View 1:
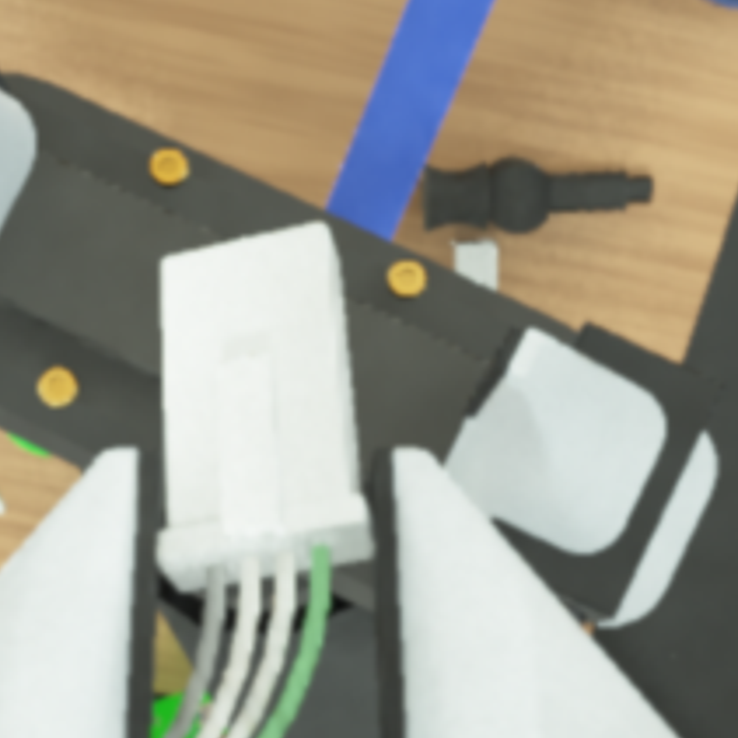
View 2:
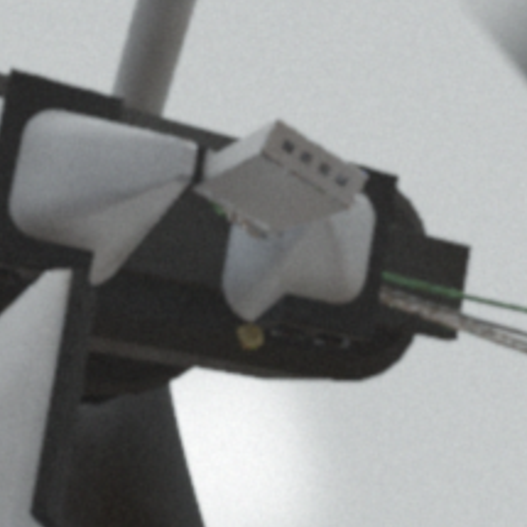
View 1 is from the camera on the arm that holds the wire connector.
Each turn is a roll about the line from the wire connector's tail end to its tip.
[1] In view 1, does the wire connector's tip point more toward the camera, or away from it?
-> away
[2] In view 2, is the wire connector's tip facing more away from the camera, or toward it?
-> toward
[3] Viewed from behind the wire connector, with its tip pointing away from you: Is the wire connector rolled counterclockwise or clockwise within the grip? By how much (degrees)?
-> 16 degrees counterclockwise
